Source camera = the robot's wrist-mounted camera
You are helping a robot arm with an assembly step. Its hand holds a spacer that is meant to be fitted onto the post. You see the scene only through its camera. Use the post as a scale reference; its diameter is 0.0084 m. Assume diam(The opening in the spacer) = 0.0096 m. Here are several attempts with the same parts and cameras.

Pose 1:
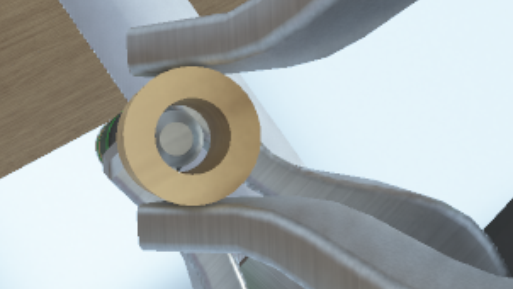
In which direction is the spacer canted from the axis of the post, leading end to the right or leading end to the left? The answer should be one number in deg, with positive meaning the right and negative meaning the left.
0
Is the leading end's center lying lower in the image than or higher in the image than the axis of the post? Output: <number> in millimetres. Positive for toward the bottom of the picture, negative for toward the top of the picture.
0.0

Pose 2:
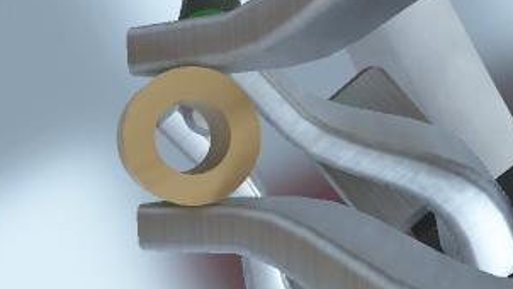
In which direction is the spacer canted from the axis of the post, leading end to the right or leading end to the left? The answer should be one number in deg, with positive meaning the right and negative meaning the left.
-8
